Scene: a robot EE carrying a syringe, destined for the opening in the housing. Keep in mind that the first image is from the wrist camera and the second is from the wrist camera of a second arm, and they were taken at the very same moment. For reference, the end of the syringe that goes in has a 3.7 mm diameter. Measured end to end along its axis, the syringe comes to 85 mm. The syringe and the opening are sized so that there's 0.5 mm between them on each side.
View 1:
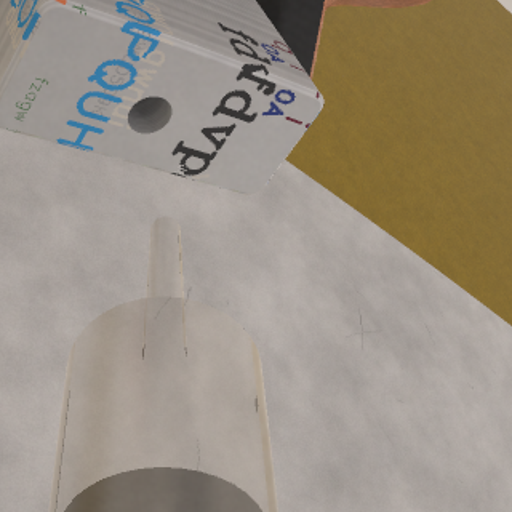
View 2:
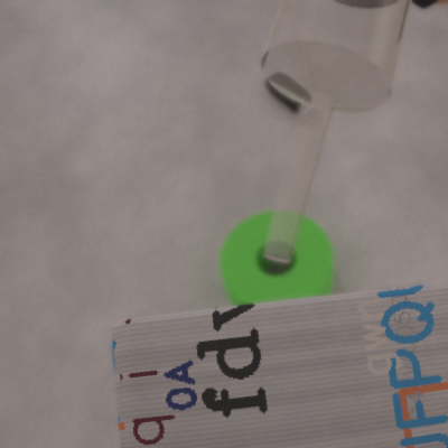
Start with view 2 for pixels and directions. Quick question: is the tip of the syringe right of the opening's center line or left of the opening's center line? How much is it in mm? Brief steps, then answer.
Leading end at (277, 258), opening at (324, 316)
Gap along the axis ≈ 8.6 mm
Pushed straight in, it lands at (286, 336)
Its miss has a component of 39.6 px left
Scale that way ≈ 10.09 px/mm
Offset = 39.6 / 10.09 = 3.9 mm
Final answer: left, 3.9 mm
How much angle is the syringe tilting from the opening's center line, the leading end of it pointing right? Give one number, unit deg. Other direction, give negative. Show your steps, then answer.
Leading end at (277, 258)
30 mm back along its center line: (338, 32)
If it were straight, that would be at (253, 34)
The difference has a component of 84.3 px right
At about 8.07 px/mm, that's 84.3 / 8.07 = 10.4 mm
Its back end leans asin(10.4 / 30) = 20° that way, so its leading end points left
Final answer: -20
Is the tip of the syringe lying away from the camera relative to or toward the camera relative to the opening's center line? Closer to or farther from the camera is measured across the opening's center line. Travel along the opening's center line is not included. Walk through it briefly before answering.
View 2: leading end at (277, 258), opening at (324, 316)
View 1: leading end at (165, 229), opening at (149, 115)
Let g be the gap along the axis, d the offset away from view 2's camera, and s the offset to the right in view 2
s ≈ -3.9 mm
In view 2 it looks 6.9 mm out along the axis: 0.98 g - 0.21 d - 0.01 s = 6.9
In view 1 it looks -3.3 mm across the axis (right is positive): -0.8 d - 0.6 s = -3.3
Solving: g = 8.5 mm, d = 7.0 mm
Final answer: away
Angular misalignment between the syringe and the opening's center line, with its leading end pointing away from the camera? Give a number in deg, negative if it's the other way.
2
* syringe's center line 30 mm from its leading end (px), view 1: (163, 438)
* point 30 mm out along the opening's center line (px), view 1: (247, 335)
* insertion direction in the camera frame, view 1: [-0.29, -0.75, 0.59]
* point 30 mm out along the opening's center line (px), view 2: (289, 52)
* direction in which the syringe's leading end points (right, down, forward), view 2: [-0.21, 0.96, -0.18]
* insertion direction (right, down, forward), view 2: [0.14, 0.97, -0.20]
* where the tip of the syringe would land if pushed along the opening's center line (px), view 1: (143, 176)
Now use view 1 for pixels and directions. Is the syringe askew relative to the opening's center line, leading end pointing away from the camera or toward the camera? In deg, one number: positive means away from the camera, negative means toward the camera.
17
